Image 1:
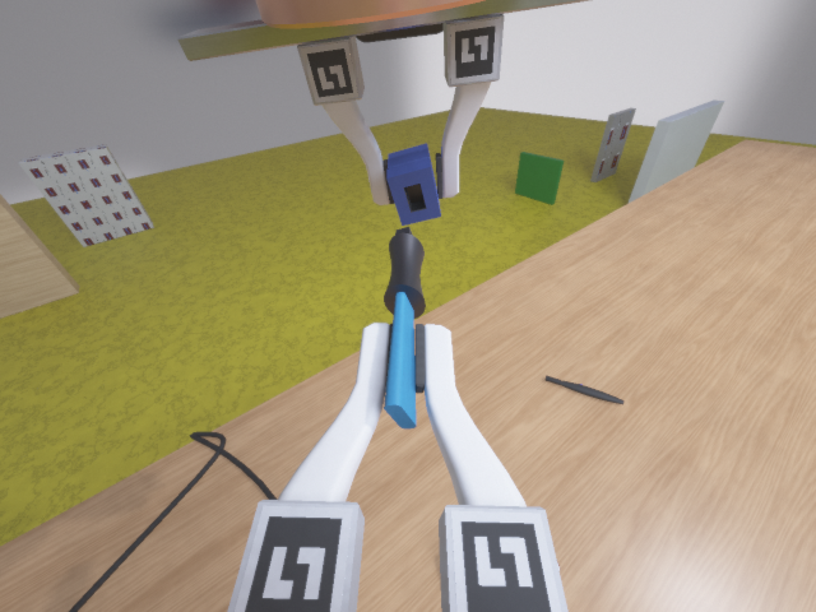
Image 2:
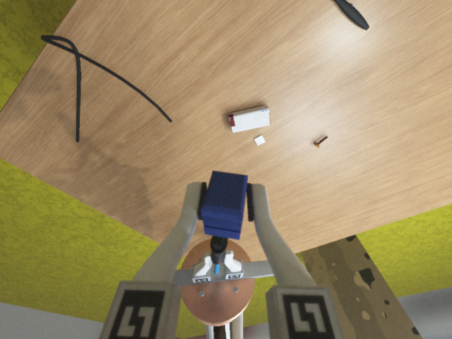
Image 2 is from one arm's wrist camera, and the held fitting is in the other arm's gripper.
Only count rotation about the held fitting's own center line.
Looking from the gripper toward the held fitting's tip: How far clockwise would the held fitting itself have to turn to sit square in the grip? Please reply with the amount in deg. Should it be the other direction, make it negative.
20

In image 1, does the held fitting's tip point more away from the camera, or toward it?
away

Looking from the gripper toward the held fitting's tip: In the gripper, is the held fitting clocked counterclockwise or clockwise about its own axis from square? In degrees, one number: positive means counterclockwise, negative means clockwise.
20
